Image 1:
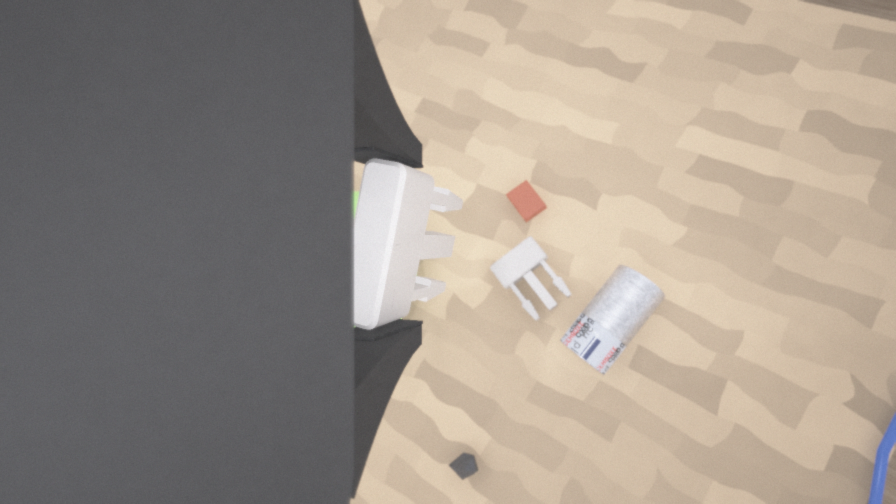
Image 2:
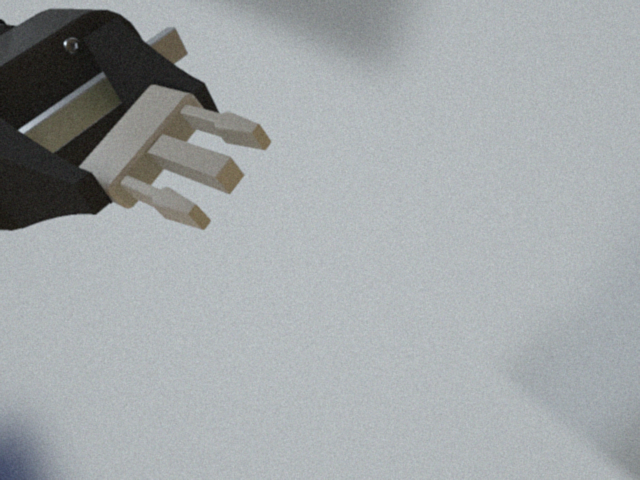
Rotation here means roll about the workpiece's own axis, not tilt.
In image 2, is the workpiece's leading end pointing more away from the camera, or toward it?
Toward
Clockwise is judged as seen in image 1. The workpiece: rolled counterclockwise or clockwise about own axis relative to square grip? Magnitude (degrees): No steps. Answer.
Clockwise, 12°
